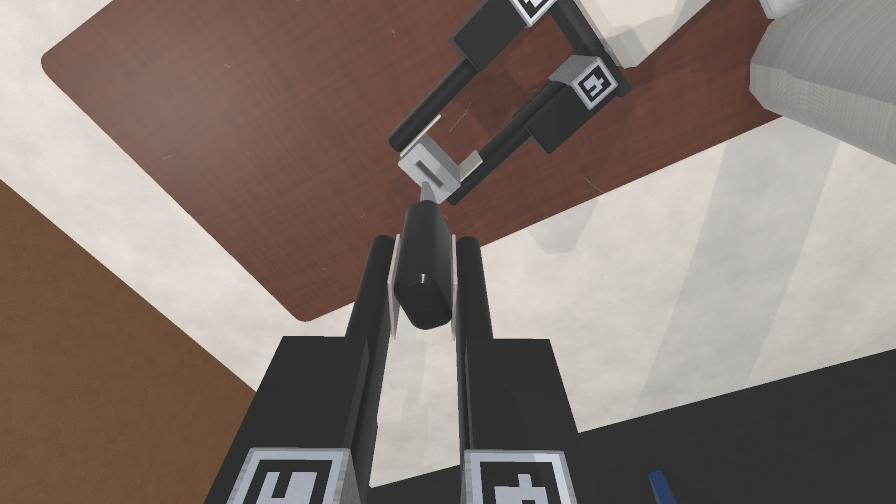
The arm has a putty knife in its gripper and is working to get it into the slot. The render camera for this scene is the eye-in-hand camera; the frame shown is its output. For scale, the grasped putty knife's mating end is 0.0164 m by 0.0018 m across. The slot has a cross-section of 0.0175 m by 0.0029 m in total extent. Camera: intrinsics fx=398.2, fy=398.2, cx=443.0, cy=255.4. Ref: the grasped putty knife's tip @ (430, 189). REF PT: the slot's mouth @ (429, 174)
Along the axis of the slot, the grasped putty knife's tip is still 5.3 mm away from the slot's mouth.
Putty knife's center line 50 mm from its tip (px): (427, 239)

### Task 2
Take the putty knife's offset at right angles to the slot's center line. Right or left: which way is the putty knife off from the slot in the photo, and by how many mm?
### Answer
Right, 1.4 mm

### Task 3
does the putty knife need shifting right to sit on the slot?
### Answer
no

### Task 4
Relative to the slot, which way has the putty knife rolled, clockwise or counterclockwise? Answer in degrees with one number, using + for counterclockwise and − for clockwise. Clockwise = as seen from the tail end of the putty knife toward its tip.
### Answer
-21

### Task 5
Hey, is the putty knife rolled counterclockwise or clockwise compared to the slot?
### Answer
Clockwise

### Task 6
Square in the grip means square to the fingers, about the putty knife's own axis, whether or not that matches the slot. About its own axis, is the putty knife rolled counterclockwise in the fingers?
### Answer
Yes

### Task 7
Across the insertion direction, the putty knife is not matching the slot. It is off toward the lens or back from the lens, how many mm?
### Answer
Back from the lens, 5.5 mm.

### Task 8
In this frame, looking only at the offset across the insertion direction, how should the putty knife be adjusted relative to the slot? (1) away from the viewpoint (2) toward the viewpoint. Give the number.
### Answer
2
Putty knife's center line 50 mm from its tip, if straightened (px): (426, 238)
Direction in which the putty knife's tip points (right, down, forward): [0.00, -0.55, 0.84]
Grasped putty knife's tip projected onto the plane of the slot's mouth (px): (431, 185)

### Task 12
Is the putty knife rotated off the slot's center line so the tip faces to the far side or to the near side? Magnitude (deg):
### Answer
0°
